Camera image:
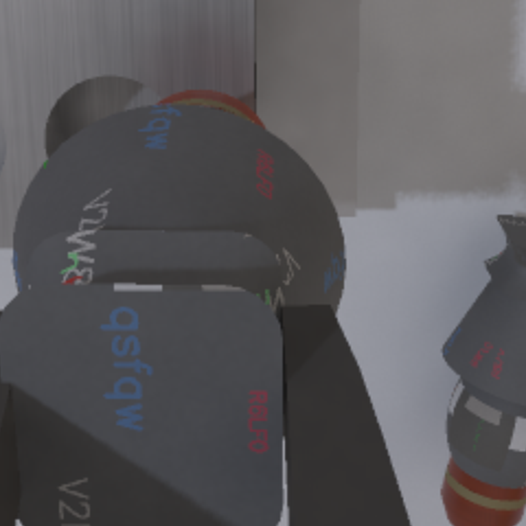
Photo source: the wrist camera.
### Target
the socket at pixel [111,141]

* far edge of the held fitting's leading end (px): (193, 192)
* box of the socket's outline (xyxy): [44, 76, 178, 204]
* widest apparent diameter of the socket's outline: 135 px
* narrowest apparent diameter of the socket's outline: 127 px
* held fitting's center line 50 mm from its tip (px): (173, 287)
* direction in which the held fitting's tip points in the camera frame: [0.05, -0.34, 0.94]
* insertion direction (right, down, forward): [0.01, -0.30, 0.95]
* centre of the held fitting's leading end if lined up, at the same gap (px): (104, 161)
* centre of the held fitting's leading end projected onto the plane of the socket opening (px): (206, 126)

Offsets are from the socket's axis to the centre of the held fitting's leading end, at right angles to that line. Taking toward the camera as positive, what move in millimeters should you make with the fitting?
-5.9 mm

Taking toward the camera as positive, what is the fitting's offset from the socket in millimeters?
5.9 mm

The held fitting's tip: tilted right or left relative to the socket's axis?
right

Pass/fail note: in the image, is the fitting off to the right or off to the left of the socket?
Off to the right

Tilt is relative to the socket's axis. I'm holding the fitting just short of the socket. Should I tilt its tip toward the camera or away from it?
Away from the camera.

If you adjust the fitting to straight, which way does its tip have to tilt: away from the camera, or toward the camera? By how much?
Away from the camera, 3 degrees
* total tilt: 4 degrees
